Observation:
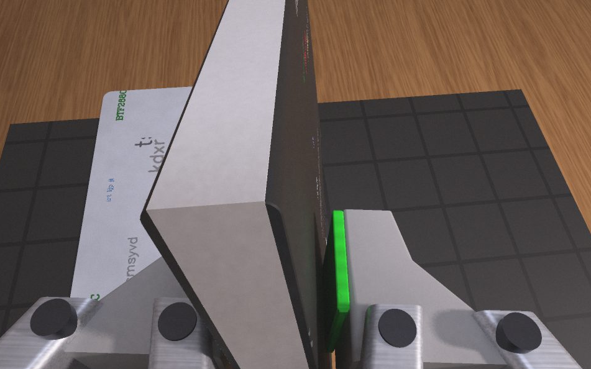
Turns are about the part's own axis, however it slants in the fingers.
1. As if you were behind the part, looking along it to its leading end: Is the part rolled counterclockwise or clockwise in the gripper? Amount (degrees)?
Counterclockwise, 9°
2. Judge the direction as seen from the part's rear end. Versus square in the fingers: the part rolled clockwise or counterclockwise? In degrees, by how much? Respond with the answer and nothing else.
Counterclockwise, 9°
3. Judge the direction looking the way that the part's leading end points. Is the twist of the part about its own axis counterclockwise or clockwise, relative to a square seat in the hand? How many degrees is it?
Counterclockwise, 9°
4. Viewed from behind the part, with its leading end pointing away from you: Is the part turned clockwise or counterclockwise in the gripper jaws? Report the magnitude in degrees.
Counterclockwise, 9°
